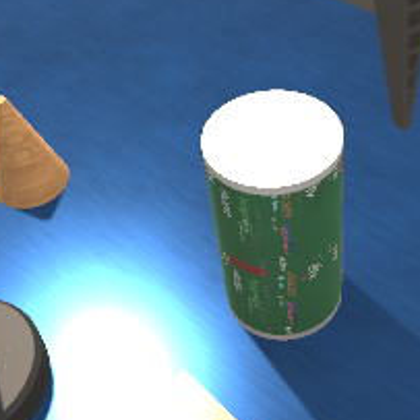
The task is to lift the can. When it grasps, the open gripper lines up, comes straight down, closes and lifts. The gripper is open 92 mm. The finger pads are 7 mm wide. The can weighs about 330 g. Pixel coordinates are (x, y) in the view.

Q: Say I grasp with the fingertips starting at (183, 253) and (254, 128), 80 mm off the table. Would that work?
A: No
